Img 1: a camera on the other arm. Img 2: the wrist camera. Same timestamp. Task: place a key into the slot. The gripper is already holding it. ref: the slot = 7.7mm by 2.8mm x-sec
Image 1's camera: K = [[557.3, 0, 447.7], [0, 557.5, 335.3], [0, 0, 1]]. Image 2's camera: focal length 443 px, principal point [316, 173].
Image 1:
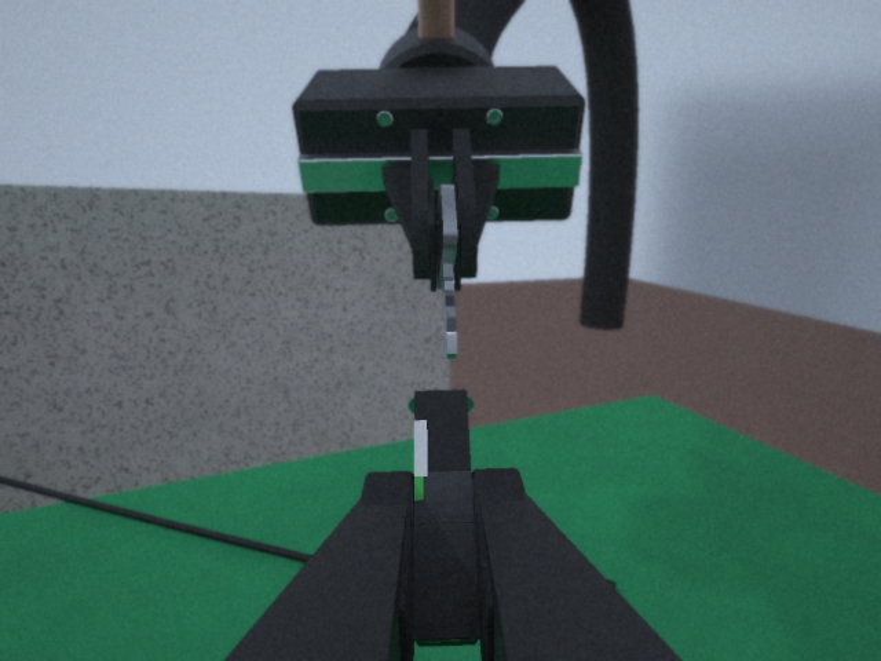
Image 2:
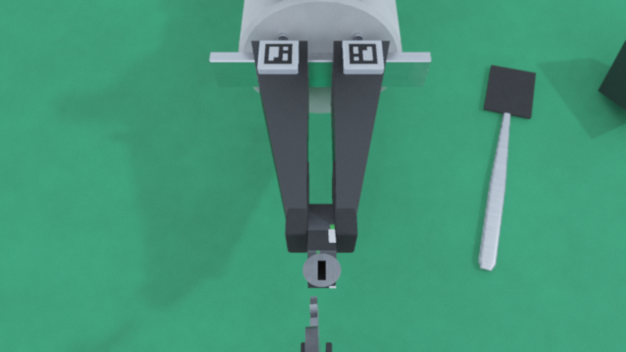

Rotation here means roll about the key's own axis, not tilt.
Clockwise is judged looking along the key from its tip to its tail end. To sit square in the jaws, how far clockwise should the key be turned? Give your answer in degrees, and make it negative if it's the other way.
-5
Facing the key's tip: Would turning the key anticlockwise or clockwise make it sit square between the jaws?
Anticlockwise
